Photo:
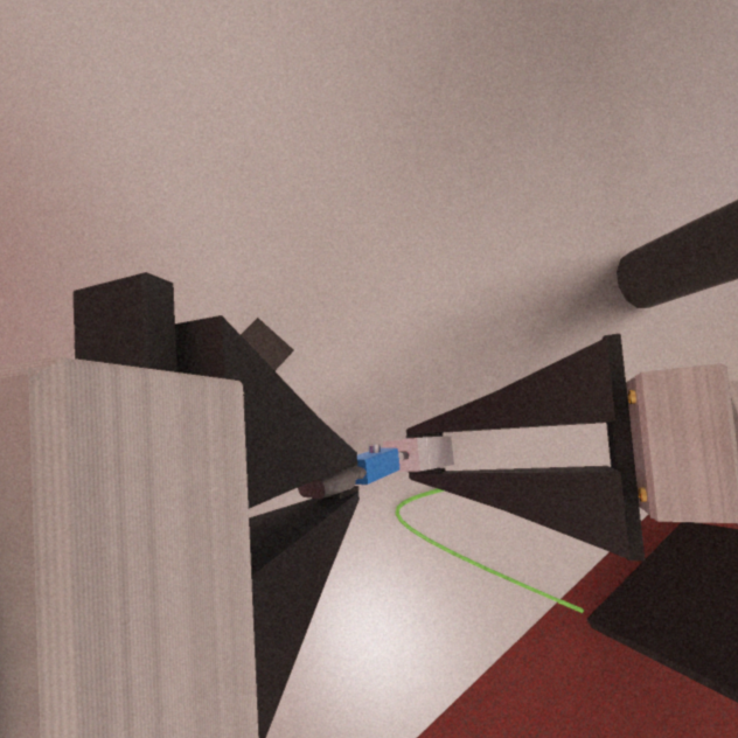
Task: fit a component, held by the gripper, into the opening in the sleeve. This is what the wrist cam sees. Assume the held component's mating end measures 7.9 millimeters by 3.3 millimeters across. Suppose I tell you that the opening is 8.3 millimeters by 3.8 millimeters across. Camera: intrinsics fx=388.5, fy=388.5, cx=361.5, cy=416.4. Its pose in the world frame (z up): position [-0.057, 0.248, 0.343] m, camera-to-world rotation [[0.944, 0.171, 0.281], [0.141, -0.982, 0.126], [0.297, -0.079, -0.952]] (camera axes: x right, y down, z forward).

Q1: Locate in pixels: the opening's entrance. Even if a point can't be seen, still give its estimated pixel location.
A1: (401, 455)
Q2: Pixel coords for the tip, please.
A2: (396, 456)
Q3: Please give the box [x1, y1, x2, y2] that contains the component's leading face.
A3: [388, 452, 404, 460]
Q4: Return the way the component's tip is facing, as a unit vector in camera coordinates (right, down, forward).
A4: [0.57, -0.11, 0.82]
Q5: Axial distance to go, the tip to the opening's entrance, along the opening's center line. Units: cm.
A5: 0.78 cm
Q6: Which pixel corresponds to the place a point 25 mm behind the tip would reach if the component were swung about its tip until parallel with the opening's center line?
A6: (357, 460)
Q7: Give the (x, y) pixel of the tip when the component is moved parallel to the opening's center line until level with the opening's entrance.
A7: (406, 455)
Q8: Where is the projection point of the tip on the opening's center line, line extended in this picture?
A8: (390, 456)
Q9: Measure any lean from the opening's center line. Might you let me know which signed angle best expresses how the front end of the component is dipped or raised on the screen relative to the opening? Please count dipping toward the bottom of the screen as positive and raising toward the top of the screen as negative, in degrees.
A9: -7.7°
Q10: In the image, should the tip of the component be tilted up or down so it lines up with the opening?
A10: down
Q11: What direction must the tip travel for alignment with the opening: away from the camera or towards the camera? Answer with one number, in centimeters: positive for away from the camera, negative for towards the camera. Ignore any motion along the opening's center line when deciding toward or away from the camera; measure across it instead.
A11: 0.28
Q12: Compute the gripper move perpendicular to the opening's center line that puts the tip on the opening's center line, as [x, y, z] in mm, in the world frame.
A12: [-1.4, -0.5, -2.4]
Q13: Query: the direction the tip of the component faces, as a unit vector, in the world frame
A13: [0.75, 0.29, -0.60]
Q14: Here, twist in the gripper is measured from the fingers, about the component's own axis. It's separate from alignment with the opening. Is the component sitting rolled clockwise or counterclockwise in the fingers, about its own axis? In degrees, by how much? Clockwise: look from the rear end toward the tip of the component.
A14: 0.1° clockwise
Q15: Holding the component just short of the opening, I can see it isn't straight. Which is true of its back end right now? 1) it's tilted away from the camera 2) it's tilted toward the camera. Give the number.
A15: 2
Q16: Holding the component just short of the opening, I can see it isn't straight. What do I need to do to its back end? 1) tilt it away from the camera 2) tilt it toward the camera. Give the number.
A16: 1
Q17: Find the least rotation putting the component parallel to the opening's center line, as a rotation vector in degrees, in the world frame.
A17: [-3, -6, -6]
